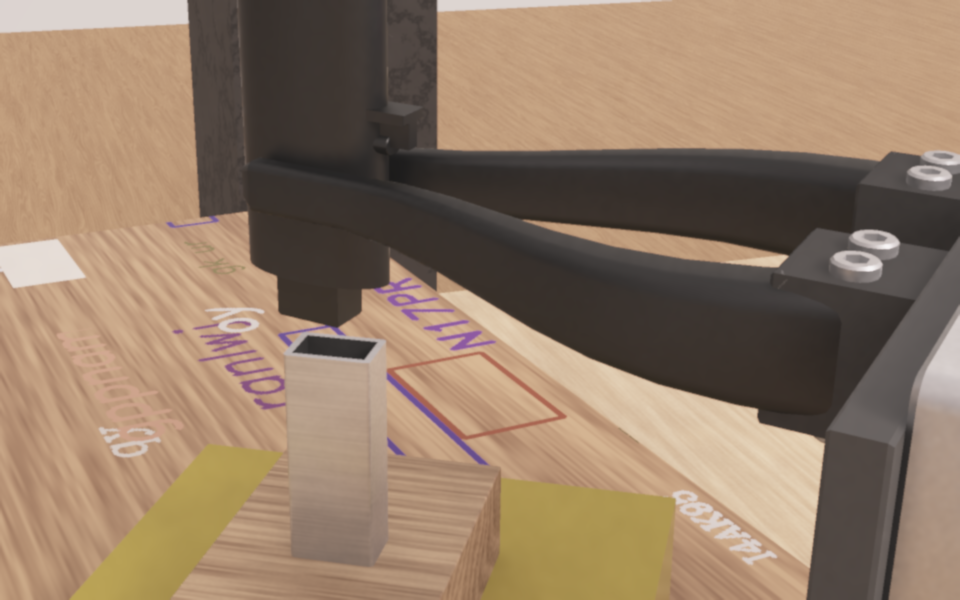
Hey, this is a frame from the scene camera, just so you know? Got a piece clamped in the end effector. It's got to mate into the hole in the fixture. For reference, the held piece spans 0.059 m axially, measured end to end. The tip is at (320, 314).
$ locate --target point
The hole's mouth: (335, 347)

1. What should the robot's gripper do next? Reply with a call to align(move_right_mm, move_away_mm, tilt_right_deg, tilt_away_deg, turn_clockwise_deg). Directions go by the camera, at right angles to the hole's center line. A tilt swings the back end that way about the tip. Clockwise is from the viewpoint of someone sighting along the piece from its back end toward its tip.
align(2.3, 3.8, 0, 2, -15)
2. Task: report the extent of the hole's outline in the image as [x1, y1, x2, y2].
[291, 335, 378, 360]
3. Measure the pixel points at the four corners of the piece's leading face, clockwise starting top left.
(280, 314), (303, 300), (360, 313), (337, 328)
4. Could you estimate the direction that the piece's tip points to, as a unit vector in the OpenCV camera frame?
[-0.01, 0.92, 0.39]
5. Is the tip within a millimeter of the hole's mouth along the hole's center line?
no
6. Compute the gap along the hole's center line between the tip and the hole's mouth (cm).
0.74
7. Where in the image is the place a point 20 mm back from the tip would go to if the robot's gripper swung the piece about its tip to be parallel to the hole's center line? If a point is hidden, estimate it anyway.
(316, 194)
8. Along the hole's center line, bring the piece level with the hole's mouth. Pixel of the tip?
(321, 356)
